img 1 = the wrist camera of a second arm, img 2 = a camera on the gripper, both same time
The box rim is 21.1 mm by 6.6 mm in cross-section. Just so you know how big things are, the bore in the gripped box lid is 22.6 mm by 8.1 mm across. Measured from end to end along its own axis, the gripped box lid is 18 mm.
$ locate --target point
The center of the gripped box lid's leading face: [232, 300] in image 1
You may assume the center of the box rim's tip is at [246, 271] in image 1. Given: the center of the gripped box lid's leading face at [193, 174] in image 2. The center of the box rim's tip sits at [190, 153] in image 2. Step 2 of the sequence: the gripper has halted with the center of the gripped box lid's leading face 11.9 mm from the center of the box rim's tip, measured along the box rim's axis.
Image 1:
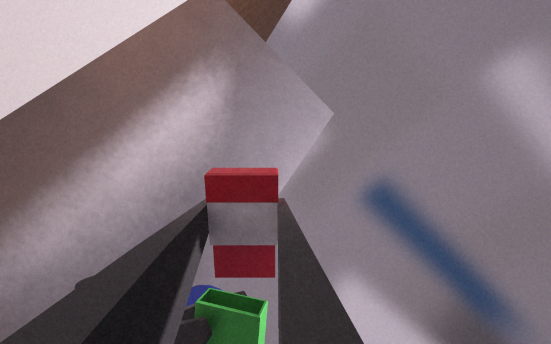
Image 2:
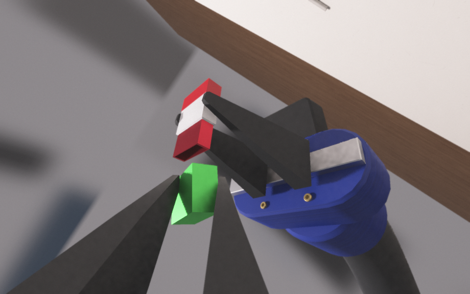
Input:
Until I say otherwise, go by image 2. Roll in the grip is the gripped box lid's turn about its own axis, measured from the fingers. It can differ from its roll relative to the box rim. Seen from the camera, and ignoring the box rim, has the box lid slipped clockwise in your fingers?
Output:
Yes
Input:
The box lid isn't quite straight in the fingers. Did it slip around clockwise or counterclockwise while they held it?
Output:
It slipped around clockwise, 27 degrees.
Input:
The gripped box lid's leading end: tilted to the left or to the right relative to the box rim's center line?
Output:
Left
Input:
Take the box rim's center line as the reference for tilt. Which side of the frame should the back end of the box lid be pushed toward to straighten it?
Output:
Left
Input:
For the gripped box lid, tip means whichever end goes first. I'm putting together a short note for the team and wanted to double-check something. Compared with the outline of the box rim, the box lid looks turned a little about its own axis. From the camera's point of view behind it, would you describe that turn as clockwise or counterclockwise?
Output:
Counterclockwise
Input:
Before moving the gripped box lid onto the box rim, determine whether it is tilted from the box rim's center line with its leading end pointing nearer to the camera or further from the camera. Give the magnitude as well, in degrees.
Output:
0°
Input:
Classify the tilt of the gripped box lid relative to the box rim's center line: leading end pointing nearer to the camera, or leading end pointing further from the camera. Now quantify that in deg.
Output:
0°
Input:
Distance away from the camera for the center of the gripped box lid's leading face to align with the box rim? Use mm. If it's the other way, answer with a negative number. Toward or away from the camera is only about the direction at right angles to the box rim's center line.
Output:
4.3
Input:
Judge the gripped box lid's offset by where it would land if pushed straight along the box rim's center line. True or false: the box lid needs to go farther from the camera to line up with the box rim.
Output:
True
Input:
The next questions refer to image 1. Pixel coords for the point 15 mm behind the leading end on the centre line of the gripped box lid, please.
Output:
[229, 338]
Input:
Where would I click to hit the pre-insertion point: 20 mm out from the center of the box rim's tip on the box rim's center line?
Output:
[247, 317]
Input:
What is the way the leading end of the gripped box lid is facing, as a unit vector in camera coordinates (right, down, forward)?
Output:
[0.08, -0.99, -0.09]
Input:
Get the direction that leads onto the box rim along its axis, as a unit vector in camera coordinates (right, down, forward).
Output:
[0.00, -0.97, -0.24]
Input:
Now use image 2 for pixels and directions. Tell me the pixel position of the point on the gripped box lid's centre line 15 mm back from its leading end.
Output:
[193, 211]
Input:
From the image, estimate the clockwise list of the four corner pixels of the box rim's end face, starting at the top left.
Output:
[172, 157], [197, 143], [209, 149], [184, 161]
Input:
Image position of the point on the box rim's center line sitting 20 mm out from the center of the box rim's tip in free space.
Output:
[181, 195]
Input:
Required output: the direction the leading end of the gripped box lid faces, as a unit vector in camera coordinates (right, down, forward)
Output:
[-0.09, -0.89, 0.46]
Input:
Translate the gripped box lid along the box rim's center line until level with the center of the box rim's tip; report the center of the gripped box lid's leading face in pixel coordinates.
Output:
[197, 150]
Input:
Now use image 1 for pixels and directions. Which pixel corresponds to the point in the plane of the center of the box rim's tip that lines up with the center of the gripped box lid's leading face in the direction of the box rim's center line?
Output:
[231, 272]
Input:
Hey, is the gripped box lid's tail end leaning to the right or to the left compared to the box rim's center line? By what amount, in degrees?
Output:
Left, 6°
